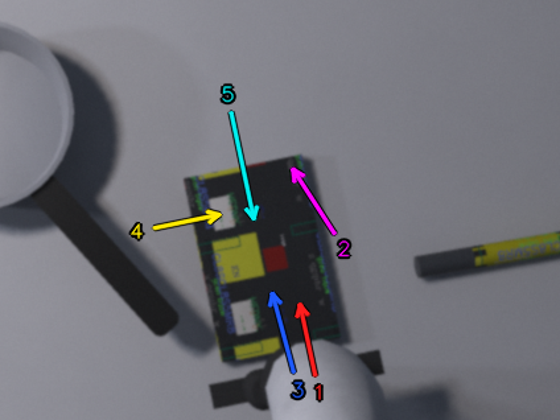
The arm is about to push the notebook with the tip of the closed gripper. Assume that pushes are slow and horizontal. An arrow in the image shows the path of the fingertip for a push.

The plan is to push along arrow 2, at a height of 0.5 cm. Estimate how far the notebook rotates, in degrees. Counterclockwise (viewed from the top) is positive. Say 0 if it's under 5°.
9
